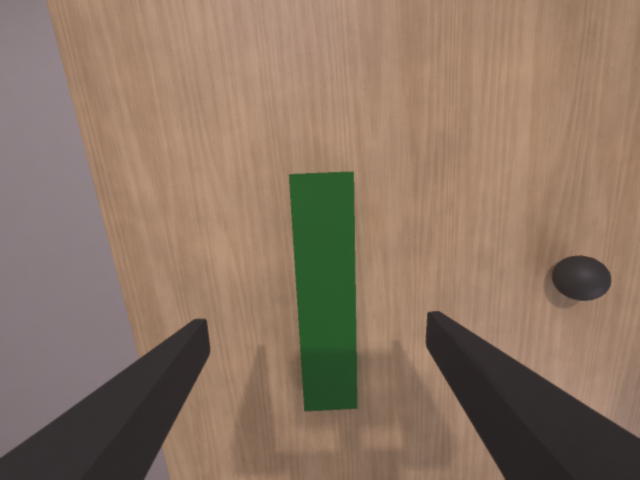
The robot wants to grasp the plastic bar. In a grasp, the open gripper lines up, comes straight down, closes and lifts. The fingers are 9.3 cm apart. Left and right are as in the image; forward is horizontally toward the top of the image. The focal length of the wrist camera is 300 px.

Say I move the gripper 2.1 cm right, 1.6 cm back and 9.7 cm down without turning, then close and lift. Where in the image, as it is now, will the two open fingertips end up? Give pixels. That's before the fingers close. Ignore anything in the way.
(282, 283) and (405, 279)

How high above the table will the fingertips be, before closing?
0.6 cm

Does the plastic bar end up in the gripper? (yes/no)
yes

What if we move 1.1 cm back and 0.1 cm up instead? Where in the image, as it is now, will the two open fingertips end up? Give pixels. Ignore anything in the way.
(210, 357) and (424, 350)

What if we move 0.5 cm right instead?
(220, 334) and (437, 327)

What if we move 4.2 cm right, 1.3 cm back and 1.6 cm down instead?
(309, 338) and (496, 332)

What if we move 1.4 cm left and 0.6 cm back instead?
(176, 348) and (392, 341)
